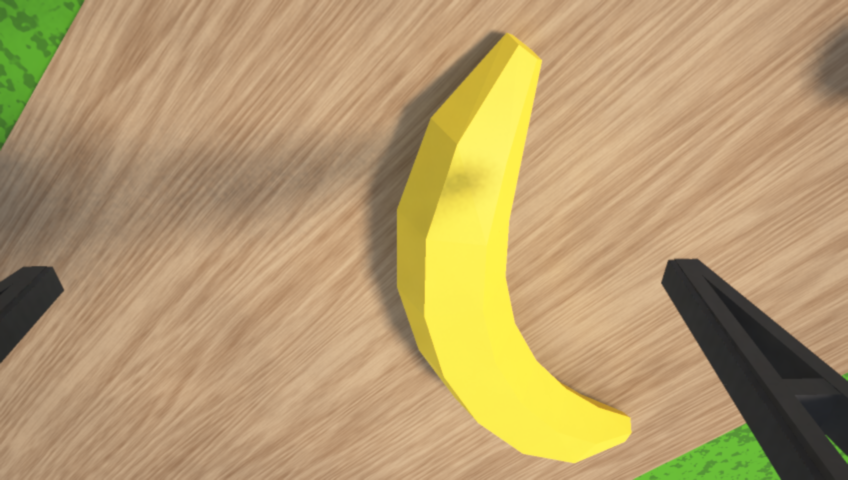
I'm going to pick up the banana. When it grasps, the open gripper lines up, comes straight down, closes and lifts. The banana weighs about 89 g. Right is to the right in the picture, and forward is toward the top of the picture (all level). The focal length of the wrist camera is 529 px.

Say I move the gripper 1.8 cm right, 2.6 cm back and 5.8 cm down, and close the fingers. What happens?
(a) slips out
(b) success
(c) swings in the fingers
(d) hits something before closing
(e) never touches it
b

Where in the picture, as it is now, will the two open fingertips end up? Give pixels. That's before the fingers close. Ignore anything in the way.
[270, 225] and [623, 221]

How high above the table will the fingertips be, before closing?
1.1 cm

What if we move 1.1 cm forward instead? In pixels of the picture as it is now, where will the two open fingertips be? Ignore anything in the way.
[32, 221] and [681, 213]

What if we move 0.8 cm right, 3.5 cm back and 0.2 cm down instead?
[170, 405] and [654, 398]

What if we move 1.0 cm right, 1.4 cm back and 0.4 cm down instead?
[152, 326] and [689, 320]

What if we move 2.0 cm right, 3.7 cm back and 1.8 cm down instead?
[249, 354] and [676, 349]
